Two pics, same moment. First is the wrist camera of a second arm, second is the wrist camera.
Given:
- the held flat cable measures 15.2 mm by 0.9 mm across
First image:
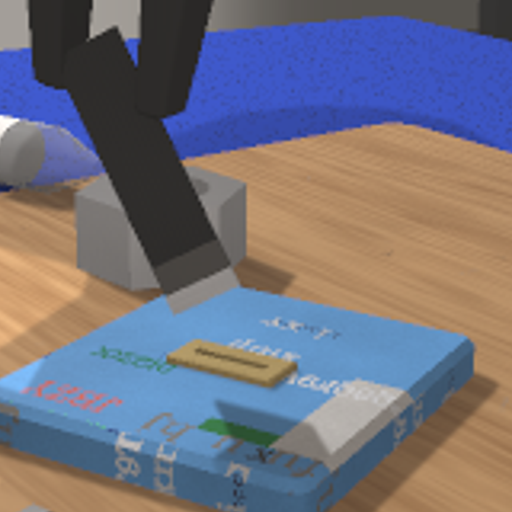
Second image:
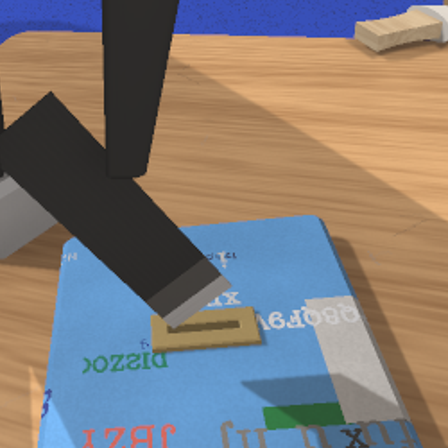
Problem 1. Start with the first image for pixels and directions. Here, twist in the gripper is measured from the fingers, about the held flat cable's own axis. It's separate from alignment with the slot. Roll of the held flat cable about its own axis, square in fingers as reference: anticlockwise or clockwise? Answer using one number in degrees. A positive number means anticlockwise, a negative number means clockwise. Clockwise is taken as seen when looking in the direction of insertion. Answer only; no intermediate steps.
13
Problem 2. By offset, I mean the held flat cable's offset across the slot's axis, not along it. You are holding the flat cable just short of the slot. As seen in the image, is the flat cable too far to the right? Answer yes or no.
No
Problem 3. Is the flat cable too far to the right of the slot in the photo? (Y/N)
N
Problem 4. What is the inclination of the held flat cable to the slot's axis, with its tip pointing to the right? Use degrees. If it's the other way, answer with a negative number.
25
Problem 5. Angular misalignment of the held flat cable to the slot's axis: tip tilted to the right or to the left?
Right
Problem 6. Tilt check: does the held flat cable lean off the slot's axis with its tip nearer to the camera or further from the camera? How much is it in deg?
18° nearer
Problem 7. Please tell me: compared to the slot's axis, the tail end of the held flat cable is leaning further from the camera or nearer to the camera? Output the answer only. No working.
Further
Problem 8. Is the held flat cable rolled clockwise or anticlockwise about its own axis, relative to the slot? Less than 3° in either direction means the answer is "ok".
Anticlockwise
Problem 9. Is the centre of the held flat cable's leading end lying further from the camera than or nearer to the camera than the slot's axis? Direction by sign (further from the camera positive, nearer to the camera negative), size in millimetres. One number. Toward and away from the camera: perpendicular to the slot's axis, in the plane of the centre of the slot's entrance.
-6.1
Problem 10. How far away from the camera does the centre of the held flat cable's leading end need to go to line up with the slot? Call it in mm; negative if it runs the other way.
6.1
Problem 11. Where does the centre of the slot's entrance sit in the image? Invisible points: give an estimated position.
[231, 358]
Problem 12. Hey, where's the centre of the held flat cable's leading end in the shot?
[207, 300]
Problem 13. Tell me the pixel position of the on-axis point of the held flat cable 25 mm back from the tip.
[151, 183]
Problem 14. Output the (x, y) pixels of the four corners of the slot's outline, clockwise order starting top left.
[193, 351], [200, 347], [269, 364], [263, 368]
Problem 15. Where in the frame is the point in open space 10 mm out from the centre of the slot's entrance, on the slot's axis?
[231, 311]
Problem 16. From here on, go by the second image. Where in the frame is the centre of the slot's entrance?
[203, 326]
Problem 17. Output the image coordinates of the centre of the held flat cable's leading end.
[202, 306]
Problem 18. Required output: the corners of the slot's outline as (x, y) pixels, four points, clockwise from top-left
[167, 325], [238, 319], [240, 326], [168, 332]
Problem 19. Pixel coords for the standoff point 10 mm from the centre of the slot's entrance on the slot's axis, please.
[201, 295]
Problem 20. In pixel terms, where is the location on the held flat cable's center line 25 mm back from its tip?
[128, 232]
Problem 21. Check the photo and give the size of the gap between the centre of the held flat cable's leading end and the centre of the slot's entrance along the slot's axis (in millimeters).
14.9
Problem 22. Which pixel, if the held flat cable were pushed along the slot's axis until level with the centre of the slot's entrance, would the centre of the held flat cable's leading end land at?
[205, 353]
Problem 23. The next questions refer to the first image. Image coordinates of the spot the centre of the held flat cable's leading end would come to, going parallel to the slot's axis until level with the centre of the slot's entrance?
[207, 371]
